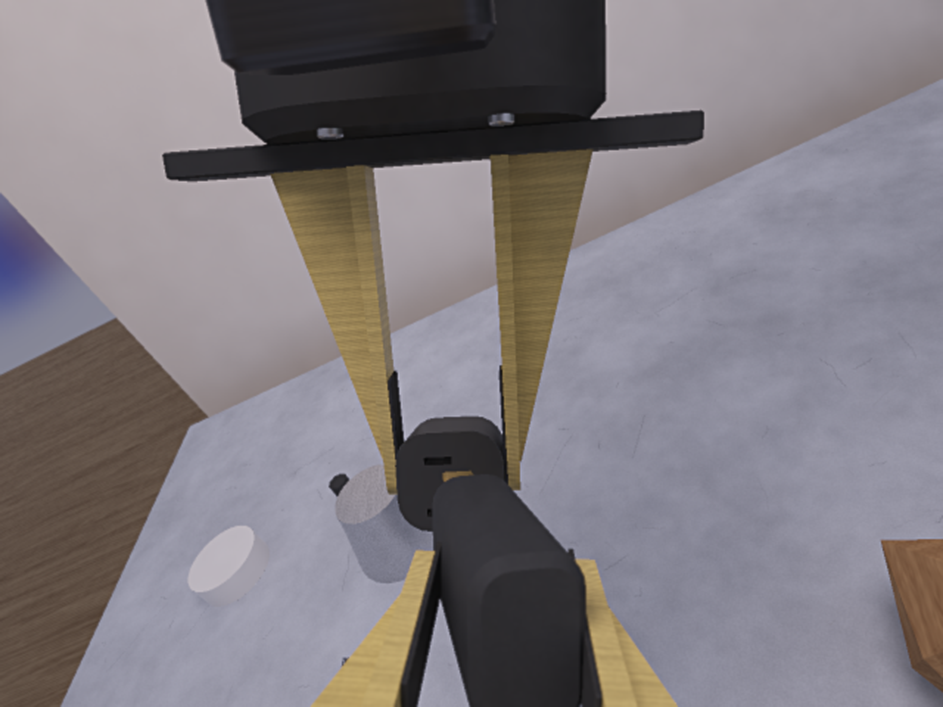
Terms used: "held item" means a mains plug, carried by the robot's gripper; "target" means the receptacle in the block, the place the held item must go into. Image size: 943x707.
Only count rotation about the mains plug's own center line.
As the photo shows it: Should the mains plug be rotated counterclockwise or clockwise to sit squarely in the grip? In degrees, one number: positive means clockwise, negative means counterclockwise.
+2

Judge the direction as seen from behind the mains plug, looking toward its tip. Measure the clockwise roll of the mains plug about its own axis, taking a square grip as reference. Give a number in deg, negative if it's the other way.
-2
